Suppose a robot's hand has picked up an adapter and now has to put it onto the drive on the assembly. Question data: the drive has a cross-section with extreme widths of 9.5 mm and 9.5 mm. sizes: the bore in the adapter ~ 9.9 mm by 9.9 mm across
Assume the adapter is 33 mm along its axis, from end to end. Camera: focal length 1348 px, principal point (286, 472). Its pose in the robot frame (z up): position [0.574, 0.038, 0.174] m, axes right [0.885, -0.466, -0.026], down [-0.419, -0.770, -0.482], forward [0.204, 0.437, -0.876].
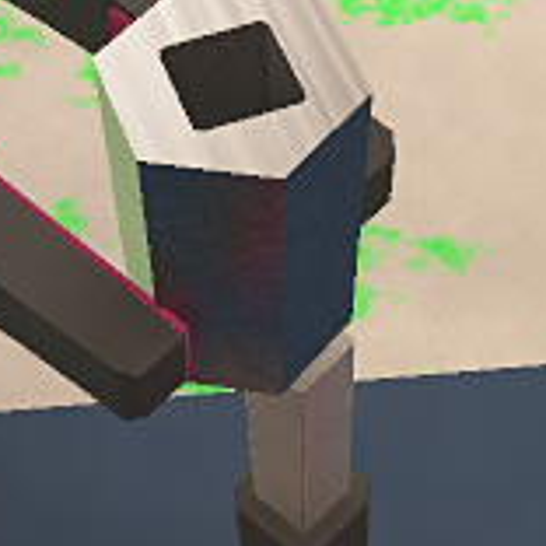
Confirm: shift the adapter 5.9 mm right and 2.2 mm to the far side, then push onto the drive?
No. Twist the adapter 26.0 deg counterclockwise, as seen from its top. Then make that move, and slide it straight on.
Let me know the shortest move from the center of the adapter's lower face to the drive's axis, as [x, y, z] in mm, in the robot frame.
[6.3, -0.4, 0.0]
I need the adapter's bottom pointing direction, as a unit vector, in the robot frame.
[-0.02, 0.03, -1.00]
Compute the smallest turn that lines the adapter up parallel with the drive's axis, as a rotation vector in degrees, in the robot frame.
[-2, -1, 0]
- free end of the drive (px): (297, 343)
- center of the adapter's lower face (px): (240, 306)
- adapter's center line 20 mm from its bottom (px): (235, 180)
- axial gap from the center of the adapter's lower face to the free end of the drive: 10.8 mm
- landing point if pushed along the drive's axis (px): (245, 363)
